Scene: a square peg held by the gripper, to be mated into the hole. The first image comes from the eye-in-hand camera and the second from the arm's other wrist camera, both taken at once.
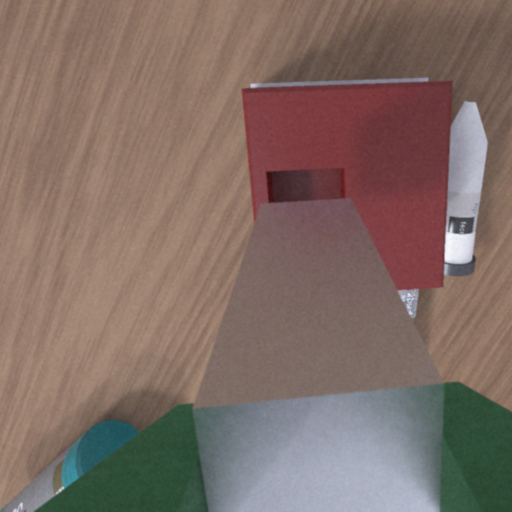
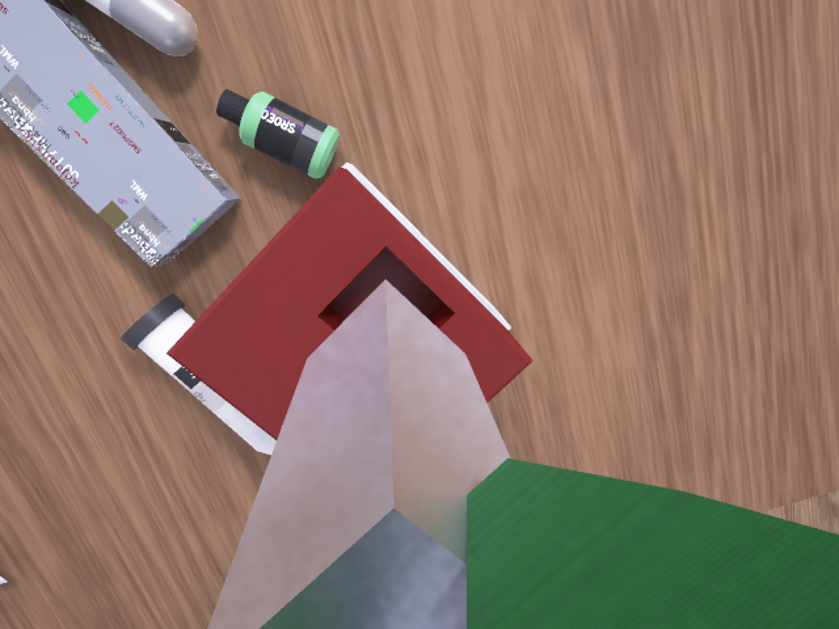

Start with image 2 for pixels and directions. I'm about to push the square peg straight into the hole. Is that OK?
Yes. It's lined up and straight, so push it straight in.
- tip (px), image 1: [308, 243]
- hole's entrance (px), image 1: [307, 206]
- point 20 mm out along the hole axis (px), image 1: [307, 222]
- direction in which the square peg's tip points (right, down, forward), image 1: [-0.09, -0.25, 0.97]
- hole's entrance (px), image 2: [386, 314]
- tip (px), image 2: [387, 356]
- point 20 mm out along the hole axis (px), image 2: [387, 332]
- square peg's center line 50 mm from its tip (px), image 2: [390, 465]
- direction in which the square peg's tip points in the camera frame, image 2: [-0.07, -0.30, 0.95]
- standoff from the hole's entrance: 40.7 mm
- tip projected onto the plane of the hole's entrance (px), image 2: [385, 315]
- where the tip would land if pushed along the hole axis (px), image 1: [308, 207]
